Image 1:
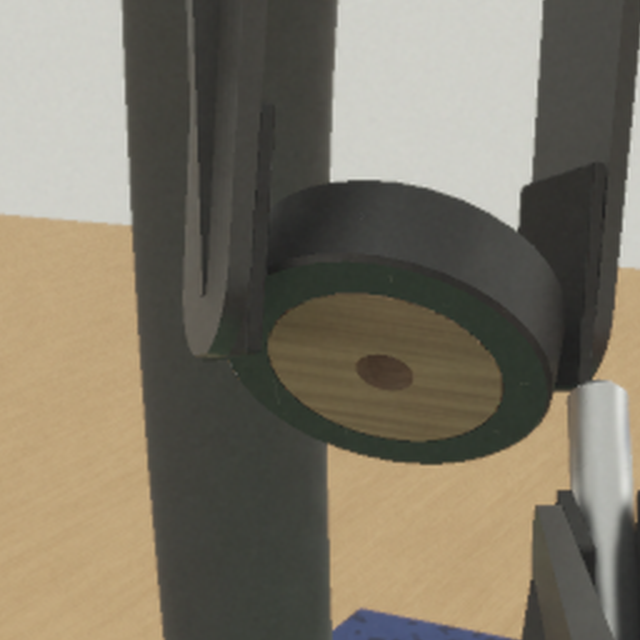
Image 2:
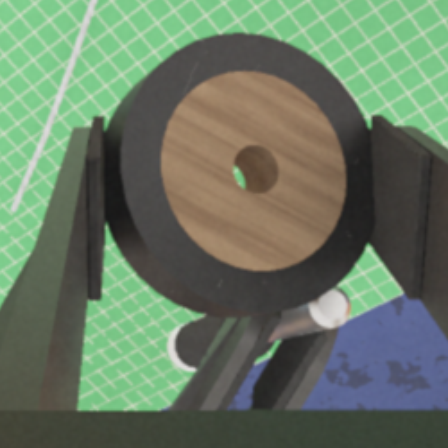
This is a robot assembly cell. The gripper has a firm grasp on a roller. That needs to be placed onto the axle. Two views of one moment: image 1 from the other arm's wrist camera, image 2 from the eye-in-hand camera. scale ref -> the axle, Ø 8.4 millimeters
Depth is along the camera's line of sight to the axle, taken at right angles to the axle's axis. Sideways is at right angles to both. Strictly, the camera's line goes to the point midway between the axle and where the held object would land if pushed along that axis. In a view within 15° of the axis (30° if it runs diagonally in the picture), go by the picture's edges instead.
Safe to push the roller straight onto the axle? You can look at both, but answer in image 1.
Not yet. Swing the roller's rear end 10° left and 4° toward the camera, pivoting on its leading end. Shift the roller 29.9 mm right and 9.2 mm toward the camera. Then push it straight on.
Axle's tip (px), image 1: (597, 390)
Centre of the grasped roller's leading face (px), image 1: (384, 372)
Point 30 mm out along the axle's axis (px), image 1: (588, 212)
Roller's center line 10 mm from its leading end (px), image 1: (398, 318)
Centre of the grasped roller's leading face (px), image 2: (223, 184)
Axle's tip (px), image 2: (332, 305)
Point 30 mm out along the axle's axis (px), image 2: (392, 287)
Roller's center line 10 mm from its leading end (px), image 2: (247, 173)
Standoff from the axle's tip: 9.1 mm
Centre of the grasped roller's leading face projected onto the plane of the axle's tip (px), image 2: (213, 194)
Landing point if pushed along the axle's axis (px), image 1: (383, 427)

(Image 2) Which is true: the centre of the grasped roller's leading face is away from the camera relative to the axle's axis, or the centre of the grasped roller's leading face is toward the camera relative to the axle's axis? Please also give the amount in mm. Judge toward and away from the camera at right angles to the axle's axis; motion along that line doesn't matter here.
Toward, 10.2 mm

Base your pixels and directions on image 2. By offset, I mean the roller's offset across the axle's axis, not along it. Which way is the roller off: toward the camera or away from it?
Toward the camera, 10.2 mm.
